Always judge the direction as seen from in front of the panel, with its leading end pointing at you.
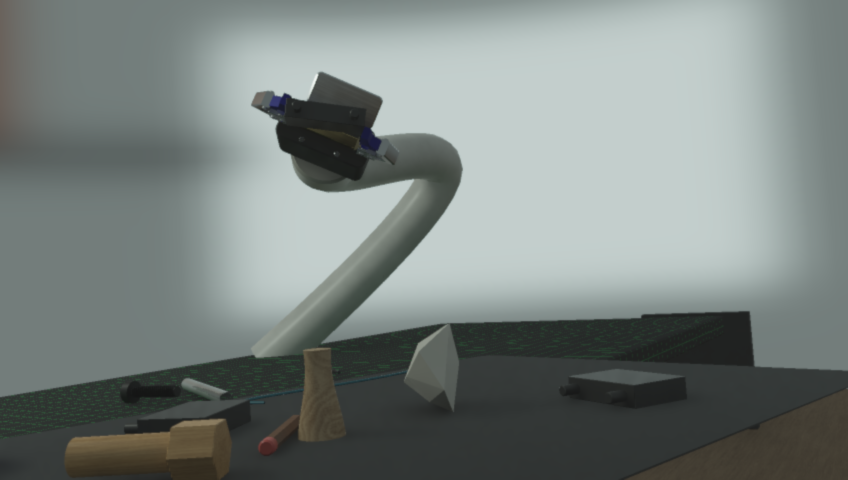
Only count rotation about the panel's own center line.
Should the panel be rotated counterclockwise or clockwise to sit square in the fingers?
clockwise
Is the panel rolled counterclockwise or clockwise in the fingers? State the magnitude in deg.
counterclockwise, 16 degrees
